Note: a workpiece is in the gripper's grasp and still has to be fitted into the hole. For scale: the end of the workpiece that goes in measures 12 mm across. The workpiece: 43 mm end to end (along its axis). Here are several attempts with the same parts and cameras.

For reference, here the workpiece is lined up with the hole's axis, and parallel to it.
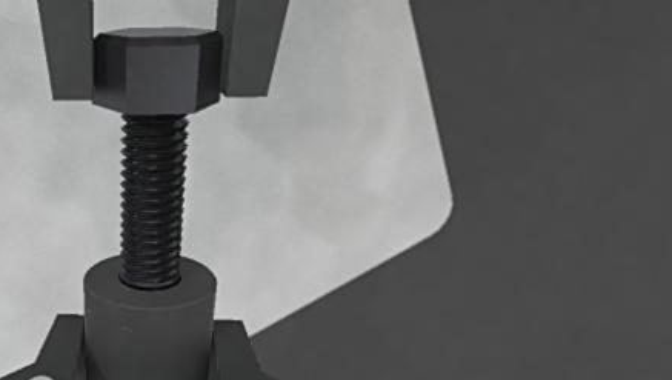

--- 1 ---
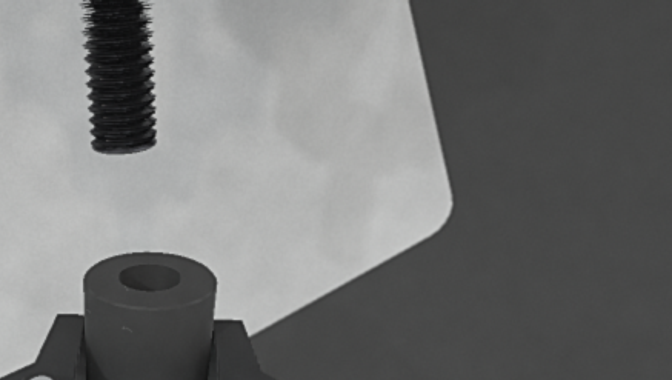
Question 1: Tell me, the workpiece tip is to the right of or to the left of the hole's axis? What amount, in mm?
left, 5.3 mm
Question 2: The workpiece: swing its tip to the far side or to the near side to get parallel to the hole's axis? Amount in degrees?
0°
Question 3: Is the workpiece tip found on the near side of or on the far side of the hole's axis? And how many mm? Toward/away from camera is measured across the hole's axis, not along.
far side, 0.9 mm
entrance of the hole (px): [149, 277]

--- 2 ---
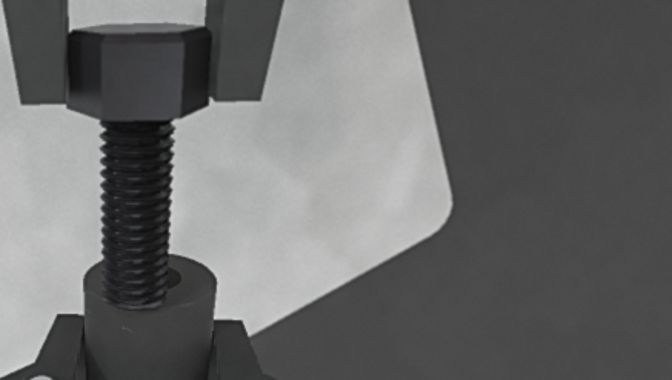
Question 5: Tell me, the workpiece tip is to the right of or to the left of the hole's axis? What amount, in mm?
left, 2.7 mm
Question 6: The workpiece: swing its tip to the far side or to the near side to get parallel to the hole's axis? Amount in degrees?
0°
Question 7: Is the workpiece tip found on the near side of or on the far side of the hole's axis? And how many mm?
near side, 11.7 mm
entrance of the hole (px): [149, 277]

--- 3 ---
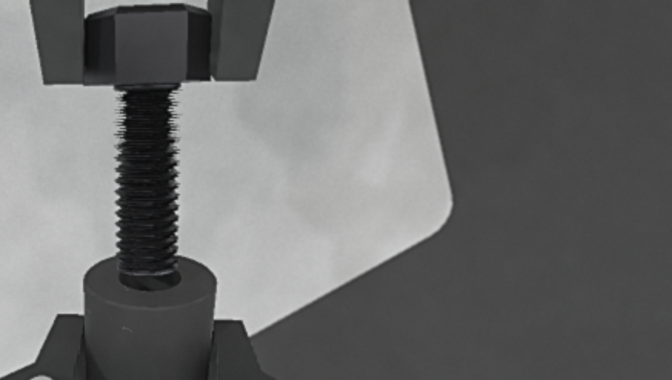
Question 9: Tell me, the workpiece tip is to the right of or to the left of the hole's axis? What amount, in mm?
left, 0.6 mm
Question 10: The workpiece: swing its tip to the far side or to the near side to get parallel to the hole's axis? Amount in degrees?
far side, 9°
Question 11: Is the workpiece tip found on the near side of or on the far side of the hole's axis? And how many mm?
near side, 3.6 mm
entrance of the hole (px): [149, 277]

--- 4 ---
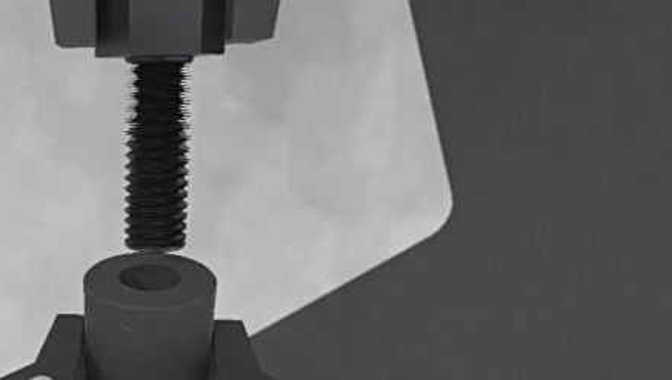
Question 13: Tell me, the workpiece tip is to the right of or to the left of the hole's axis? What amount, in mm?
right, 0.8 mm
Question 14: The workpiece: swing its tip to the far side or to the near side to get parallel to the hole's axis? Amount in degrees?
far side, 8°
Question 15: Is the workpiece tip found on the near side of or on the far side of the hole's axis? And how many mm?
near side, 1.4 mm
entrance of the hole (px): [149, 277]

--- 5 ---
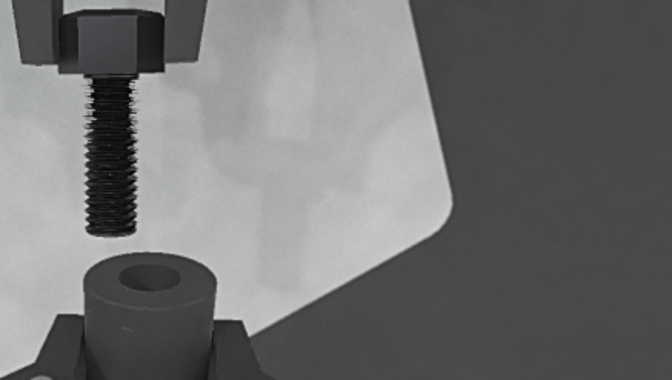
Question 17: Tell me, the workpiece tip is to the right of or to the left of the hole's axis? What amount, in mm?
left, 8.2 mm
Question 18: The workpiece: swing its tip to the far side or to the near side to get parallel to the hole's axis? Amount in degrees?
far side, 8°
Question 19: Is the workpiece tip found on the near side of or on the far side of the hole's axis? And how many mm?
far side, 19.7 mm
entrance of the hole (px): [149, 277]

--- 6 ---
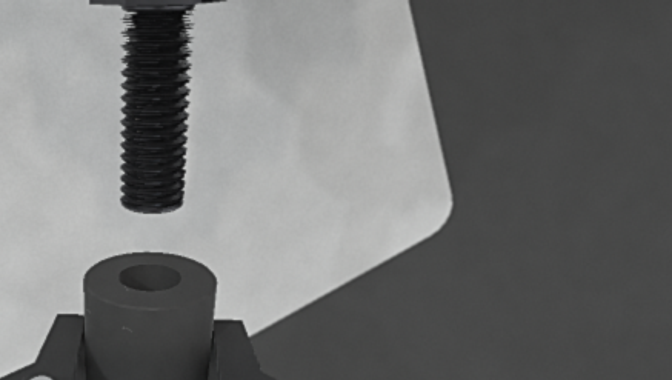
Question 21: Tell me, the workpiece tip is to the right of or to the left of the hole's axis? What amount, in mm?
left, 0.1 mm
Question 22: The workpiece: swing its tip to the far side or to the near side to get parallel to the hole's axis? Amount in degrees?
0°
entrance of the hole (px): [149, 277]

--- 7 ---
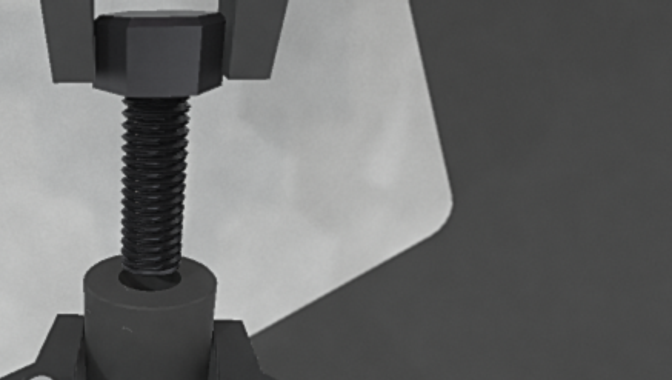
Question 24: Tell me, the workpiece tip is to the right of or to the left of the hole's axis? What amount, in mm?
right, 0.1 mm
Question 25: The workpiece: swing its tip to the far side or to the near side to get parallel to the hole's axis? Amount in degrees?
0°
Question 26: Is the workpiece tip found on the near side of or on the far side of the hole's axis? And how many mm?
0.0 mm
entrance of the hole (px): [149, 277]
